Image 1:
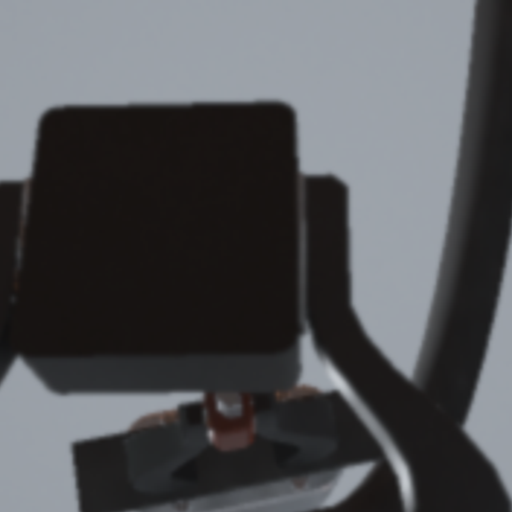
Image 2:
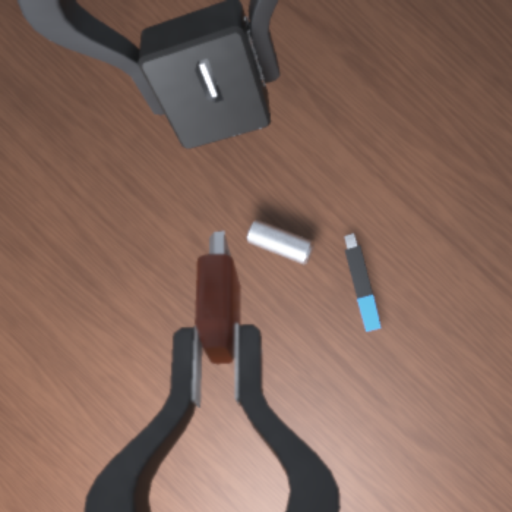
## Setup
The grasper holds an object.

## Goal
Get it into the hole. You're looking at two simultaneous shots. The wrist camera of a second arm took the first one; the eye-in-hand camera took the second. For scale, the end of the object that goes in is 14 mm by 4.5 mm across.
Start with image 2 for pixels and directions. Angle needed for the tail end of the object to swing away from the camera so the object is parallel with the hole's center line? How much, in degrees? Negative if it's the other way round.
-5.3
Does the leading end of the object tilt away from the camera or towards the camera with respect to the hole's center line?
towards
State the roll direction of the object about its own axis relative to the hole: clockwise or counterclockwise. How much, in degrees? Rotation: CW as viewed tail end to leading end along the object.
10.6° clockwise
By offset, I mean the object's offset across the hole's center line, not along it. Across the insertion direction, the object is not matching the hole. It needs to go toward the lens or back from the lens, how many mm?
Toward the lens, 9.3 mm.
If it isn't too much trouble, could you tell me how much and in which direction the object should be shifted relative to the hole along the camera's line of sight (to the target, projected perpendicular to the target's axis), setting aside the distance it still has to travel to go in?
9.3 mm toward the camera
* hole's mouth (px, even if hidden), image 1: (188, 305)
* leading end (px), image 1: (224, 374)
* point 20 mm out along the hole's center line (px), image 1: (204, 353)
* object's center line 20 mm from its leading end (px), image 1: (226, 396)
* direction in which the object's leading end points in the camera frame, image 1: [0.04, -0.37, -0.93]
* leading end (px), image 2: (220, 245)
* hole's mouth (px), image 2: (208, 82)
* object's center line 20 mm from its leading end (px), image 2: (219, 307)
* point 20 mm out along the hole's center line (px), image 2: (209, 124)
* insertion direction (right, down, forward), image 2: [-0.07, -0.90, 0.44]
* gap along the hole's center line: 59.3 mm
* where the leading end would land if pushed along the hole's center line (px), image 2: (216, 108)
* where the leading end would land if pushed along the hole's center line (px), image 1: (185, 244)
